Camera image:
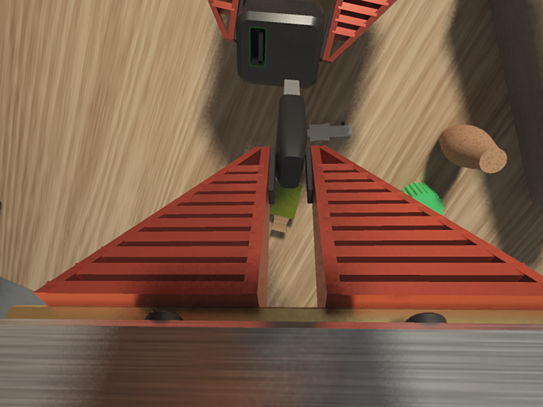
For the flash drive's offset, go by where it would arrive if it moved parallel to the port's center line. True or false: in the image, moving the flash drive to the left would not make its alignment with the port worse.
True

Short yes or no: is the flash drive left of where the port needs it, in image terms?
No

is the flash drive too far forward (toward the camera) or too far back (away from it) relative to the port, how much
too far back, 5 mm

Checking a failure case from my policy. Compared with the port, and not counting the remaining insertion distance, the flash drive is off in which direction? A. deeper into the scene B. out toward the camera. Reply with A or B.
A

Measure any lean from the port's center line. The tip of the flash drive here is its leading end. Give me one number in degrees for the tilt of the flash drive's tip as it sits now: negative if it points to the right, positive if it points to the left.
+4°

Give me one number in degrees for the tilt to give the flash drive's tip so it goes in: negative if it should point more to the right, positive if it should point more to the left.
-4°

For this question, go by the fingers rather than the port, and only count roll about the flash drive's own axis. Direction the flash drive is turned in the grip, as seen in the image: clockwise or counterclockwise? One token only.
clockwise

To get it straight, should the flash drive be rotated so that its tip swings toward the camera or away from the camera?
Toward the camera

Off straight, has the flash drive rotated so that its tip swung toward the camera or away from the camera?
Away from the camera
